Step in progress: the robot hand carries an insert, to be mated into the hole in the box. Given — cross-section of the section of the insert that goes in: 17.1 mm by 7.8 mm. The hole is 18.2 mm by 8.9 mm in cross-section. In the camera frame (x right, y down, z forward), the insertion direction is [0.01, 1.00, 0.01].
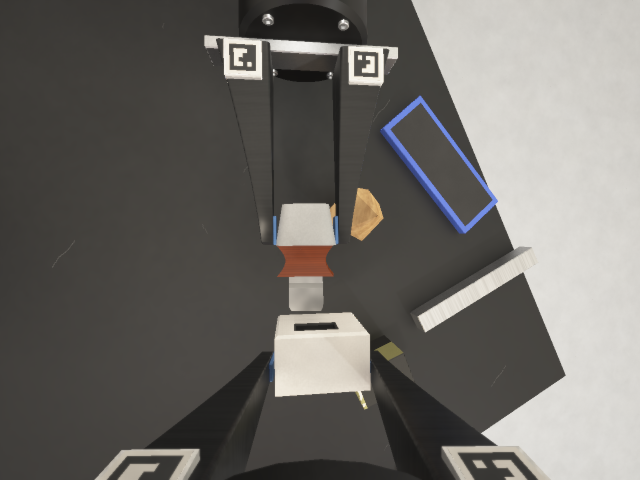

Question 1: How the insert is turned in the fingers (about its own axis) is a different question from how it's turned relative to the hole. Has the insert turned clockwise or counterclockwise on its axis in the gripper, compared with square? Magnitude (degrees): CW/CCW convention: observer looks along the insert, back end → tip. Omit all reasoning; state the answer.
Clockwise, 8°
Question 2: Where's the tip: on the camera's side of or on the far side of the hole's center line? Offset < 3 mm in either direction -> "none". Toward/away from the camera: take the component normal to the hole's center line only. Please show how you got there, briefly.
Tip at (306,309), hole at (315,326)
Gap along the axis ≈ 4.0 mm
Pushed straight in, it lands at (306,316)
Its miss has a component of 9.8 px away from the camera
Scale that way ≈ 0.6 px/mm
Offset = 9.8 / 0.6 = 16.3 mm
So: Far side
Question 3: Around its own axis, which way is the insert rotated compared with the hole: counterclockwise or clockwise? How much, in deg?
Clockwise, 8°
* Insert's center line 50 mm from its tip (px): (305,212)
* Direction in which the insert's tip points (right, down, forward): [0.01, 1.00, 0.01]
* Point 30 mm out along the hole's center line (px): (315,261)
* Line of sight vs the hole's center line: 72°
